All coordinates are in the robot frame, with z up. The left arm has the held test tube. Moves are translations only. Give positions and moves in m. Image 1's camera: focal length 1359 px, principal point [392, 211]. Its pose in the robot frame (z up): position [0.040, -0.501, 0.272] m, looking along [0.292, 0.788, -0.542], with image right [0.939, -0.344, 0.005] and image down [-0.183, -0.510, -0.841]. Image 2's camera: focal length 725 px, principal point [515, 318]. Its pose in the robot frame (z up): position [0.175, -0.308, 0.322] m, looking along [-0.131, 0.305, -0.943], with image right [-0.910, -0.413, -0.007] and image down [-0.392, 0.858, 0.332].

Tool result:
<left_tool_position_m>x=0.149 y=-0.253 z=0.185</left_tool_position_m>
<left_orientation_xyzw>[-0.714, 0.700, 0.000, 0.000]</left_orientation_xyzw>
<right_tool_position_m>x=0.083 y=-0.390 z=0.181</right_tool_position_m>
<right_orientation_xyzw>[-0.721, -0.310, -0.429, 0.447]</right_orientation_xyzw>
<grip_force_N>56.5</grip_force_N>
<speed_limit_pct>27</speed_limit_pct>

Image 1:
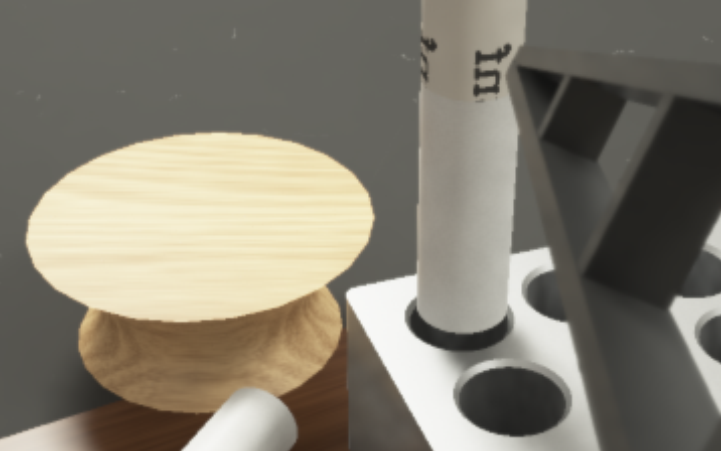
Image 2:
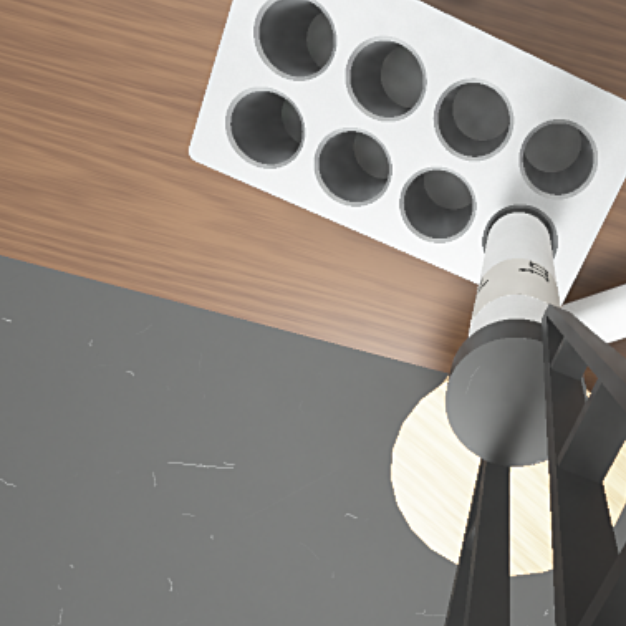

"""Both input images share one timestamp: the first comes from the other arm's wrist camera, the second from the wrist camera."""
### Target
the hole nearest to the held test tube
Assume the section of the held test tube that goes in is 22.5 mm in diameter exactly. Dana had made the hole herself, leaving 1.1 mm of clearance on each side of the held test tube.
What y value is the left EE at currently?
-0.253
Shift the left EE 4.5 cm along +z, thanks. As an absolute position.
x=0.149 y=-0.253 z=0.230
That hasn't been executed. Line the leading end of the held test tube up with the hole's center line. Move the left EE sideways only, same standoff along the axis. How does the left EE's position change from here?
x=-0.001 y=0.000 z=0.000
